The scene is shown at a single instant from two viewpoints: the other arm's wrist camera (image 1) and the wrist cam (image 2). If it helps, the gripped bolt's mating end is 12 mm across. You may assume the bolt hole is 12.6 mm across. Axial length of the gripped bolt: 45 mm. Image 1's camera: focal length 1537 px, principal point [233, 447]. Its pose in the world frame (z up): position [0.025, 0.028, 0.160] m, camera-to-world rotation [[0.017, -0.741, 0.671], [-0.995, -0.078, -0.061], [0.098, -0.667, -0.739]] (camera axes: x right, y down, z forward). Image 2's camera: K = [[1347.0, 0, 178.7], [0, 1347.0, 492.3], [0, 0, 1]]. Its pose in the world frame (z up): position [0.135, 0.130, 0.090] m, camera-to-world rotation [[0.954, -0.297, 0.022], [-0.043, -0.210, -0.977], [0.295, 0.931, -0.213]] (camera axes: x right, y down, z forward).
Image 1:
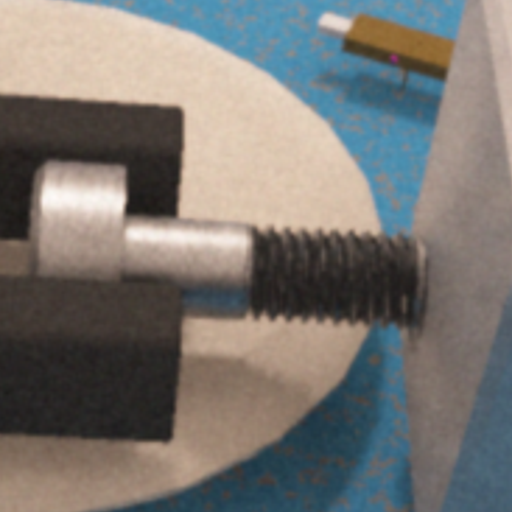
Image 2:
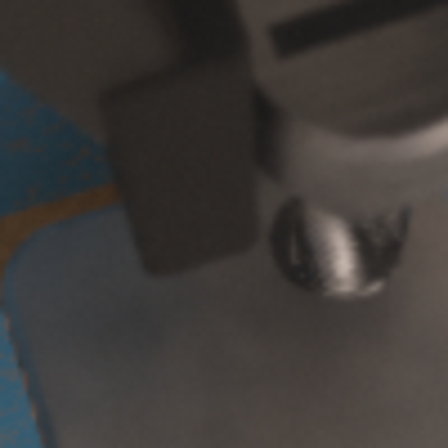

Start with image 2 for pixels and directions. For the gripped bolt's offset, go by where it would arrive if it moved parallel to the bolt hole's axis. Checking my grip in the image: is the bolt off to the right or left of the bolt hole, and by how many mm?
Right, 2 mm
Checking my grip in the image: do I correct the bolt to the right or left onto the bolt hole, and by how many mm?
Left, 2 mm
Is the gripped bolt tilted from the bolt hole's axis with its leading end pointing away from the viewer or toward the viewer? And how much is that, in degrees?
1° away
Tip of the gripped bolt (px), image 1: [416, 282]
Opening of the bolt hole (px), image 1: [417, 300]
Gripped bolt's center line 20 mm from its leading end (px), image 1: [250, 272]
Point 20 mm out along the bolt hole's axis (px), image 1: [251, 286]
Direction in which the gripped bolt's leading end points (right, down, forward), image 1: [1.00, 0.05, 0.08]
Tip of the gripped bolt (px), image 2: [345, 247]
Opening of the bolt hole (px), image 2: [329, 238]
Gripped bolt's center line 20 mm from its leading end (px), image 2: [355, 164]
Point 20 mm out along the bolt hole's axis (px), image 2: [343, 152]
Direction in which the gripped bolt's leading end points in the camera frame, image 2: [0.08, 0.20, 0.98]
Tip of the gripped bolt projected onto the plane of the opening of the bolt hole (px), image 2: [345, 249]
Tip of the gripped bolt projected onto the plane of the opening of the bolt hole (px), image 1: [419, 282]
